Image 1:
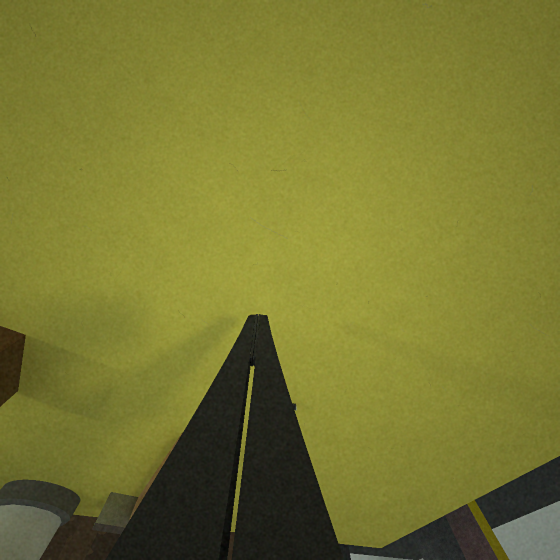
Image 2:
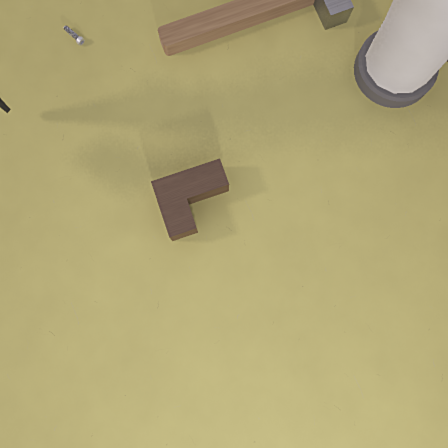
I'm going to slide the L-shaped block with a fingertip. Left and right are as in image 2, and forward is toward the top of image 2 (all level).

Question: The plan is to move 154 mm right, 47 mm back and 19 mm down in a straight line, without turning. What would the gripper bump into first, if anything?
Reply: Nothing
